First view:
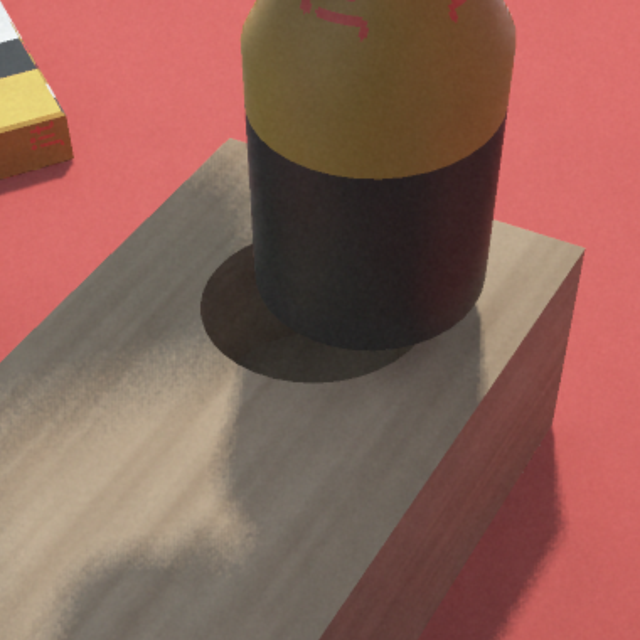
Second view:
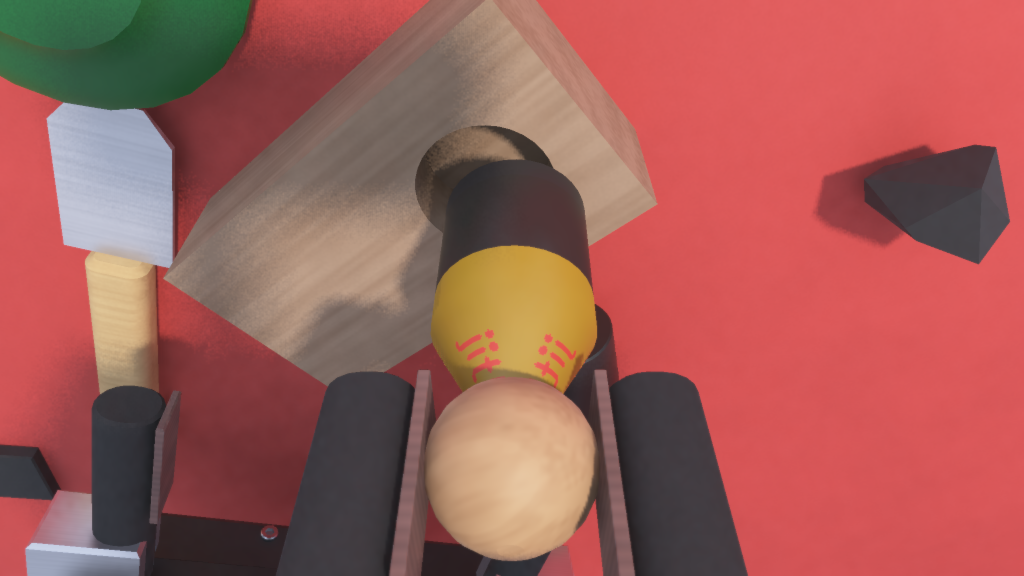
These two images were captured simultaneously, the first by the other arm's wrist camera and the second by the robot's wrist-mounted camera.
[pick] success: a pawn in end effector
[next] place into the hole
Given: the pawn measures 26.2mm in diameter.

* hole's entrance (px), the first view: (315, 301)
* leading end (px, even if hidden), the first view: (369, 270)
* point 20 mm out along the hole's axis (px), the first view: (313, 157)
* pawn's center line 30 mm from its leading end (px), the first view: (377, 36)
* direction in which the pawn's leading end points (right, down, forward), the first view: [0.06, 0.60, 0.80]
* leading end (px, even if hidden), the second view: (515, 216)
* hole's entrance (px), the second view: (486, 189)
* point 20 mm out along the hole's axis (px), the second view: (483, 254)
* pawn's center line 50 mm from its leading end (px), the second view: (512, 443)
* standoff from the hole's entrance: 5.0 mm
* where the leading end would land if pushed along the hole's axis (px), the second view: (515, 201)
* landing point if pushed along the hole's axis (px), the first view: (368, 303)
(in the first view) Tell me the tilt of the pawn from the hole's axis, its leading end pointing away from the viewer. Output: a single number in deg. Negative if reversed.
3
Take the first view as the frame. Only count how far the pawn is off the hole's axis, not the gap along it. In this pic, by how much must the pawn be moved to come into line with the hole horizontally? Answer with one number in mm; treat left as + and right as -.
+6.2 mm
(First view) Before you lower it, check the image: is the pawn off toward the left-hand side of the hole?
No
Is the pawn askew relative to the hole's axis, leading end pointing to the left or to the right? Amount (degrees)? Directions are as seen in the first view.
0°
